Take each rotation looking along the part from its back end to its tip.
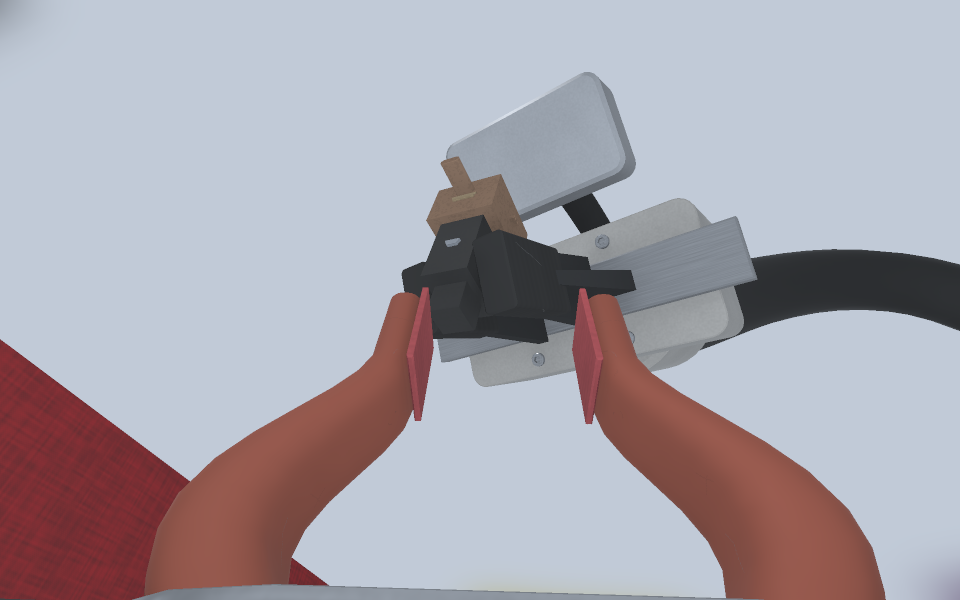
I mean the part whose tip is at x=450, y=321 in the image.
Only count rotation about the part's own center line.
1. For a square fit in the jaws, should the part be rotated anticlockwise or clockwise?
Clockwise

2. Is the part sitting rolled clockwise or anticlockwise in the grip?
Anticlockwise
